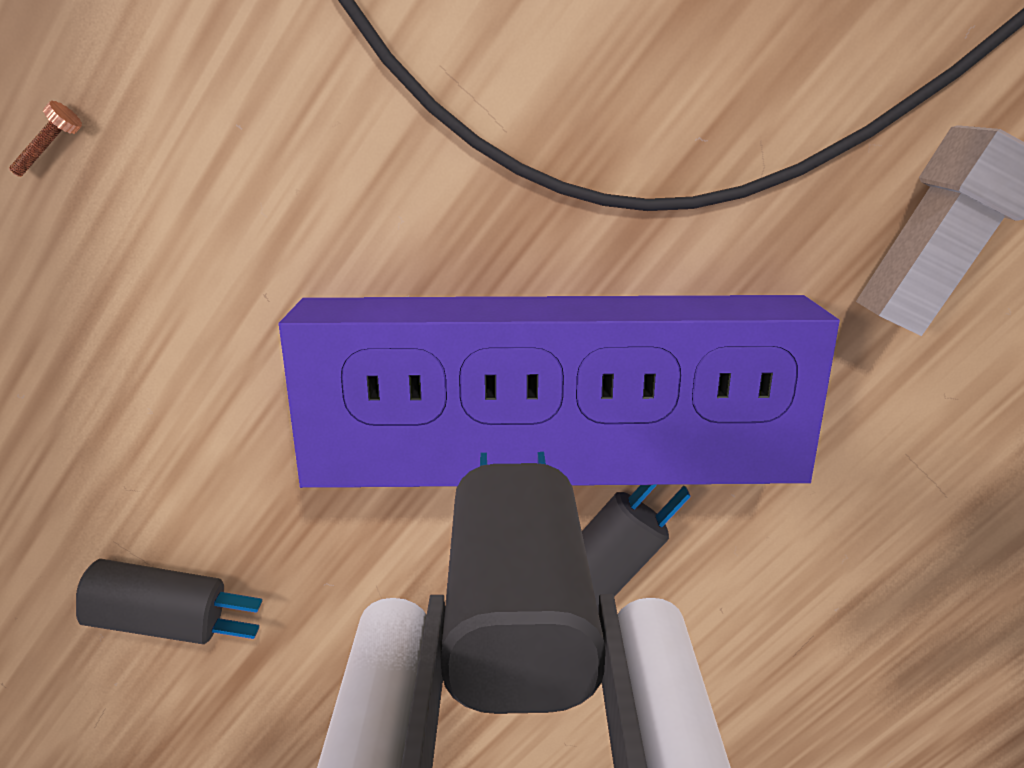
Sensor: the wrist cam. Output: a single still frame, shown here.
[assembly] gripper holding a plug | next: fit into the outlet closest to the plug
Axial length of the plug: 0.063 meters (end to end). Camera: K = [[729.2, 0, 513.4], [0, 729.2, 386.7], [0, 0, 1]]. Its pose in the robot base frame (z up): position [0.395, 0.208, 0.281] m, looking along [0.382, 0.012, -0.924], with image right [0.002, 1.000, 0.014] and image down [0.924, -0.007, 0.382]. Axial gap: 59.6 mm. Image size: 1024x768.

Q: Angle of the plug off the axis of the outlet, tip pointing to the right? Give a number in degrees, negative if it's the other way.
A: -1
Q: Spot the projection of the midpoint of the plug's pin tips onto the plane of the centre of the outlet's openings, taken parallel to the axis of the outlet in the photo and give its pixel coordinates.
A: x=509, y=368
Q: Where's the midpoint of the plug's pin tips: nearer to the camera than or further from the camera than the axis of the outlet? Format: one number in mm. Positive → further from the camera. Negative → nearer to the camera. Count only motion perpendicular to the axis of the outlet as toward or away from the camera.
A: -6.0
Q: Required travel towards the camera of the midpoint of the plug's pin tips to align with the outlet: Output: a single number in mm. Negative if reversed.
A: -6.0
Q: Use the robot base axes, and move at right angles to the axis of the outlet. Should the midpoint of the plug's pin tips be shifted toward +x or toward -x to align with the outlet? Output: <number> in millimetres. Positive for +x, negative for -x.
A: +6.0
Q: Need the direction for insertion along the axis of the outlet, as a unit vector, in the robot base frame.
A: [0.00, 0.00, -1.00]
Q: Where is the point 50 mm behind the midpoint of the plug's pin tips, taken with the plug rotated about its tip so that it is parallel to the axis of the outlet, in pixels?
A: x=515, y=612
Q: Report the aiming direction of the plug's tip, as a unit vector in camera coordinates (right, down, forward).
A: [-0.03, -0.38, 0.92]
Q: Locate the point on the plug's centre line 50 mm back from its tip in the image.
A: x=520, y=611
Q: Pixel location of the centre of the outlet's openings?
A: x=511, y=387
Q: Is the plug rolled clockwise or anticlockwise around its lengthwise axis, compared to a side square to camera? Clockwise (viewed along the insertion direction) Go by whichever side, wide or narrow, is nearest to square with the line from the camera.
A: Clockwise
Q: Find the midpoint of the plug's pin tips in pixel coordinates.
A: x=512, y=463
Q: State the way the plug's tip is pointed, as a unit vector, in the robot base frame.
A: [0.00, -0.02, -1.00]
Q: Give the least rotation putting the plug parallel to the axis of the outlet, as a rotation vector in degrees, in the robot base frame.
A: [1, 0, 0]
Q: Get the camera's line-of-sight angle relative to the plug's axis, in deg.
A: 28 deg
